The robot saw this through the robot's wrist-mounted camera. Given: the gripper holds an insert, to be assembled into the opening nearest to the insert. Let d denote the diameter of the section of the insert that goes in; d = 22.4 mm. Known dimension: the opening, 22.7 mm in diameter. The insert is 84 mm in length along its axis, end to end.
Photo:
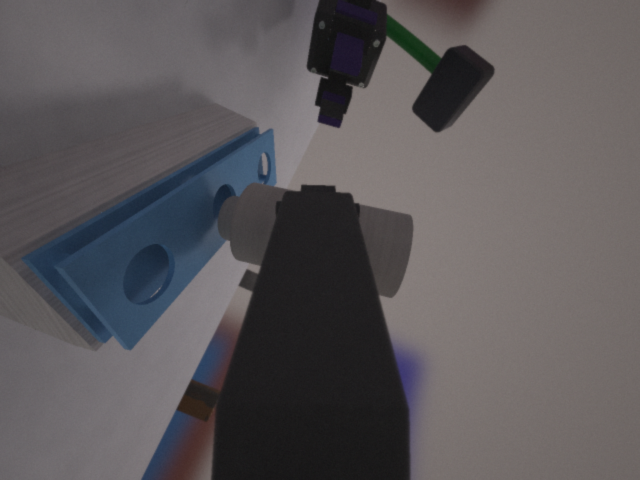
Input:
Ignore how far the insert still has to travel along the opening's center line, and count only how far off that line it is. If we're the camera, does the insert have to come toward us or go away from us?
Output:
away from us
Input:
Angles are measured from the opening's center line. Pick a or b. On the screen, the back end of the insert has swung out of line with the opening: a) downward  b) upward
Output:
a
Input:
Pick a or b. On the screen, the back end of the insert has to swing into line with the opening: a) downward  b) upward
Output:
b
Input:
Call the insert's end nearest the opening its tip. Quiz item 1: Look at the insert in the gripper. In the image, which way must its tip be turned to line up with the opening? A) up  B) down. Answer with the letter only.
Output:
B
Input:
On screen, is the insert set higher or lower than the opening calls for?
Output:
lower
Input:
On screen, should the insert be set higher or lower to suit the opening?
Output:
higher
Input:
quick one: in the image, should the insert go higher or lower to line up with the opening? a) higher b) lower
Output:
a
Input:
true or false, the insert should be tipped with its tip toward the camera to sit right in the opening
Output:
false
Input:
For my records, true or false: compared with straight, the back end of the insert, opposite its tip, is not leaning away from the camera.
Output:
False
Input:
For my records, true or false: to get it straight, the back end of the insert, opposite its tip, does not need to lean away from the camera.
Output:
True
